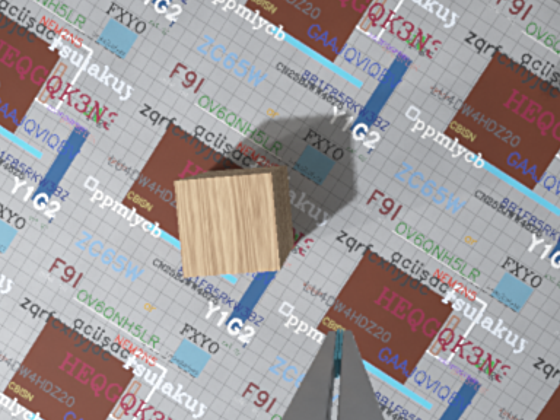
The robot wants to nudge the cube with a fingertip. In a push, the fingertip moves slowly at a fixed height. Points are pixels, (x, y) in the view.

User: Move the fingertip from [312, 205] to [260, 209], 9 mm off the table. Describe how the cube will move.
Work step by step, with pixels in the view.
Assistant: In the view, it goes mostly left.
The center of mass is at [239, 216]. Projected to the push's height, it's at [247, 210].
The push's line passes through the center of mass.
Pushing left, through the center of mass, slides it with almost no turn.
Answer: It slides along with almost no turn.
